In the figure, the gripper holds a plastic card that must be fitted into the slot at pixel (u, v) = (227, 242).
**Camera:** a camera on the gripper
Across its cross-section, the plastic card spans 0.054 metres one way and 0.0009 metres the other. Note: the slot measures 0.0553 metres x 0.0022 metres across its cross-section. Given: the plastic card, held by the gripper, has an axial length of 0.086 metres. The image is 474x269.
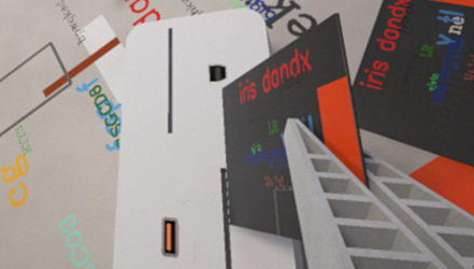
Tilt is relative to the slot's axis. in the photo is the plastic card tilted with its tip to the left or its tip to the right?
left

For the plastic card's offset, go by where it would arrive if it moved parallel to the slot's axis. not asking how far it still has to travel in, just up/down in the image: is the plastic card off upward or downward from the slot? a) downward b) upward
b

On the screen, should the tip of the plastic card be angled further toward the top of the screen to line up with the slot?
No

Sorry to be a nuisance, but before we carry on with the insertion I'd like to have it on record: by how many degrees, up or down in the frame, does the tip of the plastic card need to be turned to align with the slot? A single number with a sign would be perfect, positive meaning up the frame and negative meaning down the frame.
-11°

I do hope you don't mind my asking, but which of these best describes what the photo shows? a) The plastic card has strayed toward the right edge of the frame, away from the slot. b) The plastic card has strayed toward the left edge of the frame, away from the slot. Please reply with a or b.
a

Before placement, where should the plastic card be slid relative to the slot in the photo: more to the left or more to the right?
It should be slid more to the left.
